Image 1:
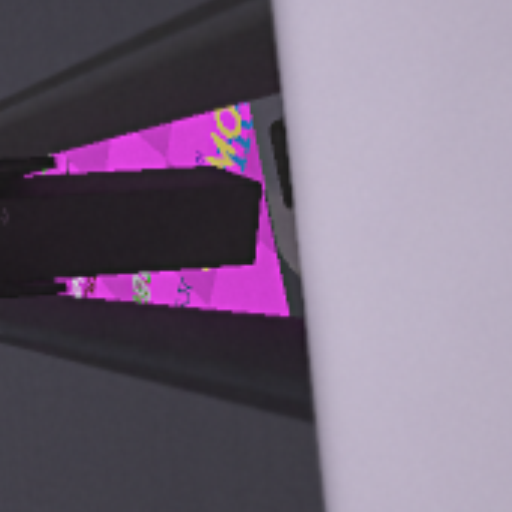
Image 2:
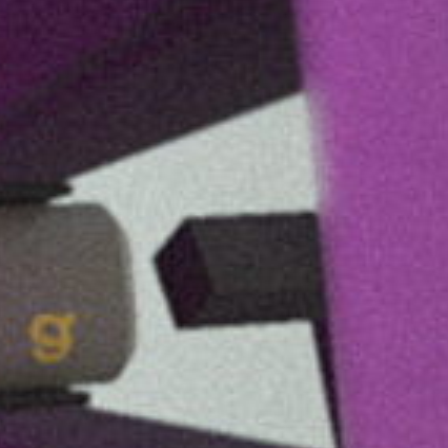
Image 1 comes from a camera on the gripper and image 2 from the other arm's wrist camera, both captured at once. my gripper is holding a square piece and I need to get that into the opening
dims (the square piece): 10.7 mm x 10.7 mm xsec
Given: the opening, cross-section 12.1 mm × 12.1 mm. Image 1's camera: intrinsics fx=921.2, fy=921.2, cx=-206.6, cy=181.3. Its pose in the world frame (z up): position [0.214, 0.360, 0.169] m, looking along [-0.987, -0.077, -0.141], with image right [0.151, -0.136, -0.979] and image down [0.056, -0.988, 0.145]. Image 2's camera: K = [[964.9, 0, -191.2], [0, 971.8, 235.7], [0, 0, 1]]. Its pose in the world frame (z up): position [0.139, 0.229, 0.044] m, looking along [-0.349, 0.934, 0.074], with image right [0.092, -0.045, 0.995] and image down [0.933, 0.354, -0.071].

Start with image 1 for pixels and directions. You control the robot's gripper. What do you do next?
Roll the square piece 26° anticlockwise, as seen from its rear end. Shift the square piece 0.7 cm toward the top of the picture and 0.1 cm nearer to the camera. Then slide it straight in.

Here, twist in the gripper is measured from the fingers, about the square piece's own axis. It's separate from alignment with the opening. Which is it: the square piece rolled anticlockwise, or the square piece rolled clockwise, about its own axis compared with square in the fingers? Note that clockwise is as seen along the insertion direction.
clockwise
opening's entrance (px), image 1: (306, 156)
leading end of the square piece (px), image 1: (232, 213)
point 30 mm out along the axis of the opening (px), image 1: (85, 168)
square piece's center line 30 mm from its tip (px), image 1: (8, 228)
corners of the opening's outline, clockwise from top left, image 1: (267, 124), (328, 96), (349, 192), (285, 211)
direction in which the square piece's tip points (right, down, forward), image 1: [0.99, -0.05, 0.14]
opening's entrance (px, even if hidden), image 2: (82, 299)
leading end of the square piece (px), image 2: (181, 274)
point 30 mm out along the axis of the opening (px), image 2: (295, 285)
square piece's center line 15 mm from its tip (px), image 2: (291, 267)
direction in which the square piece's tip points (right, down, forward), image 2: [-0.99, 0.05, -0.16]
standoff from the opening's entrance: 1.0 cm
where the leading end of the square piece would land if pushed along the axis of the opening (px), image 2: (104, 279)
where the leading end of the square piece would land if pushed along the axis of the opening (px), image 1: (304, 209)

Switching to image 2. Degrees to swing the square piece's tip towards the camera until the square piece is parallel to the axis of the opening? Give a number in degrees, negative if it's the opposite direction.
0
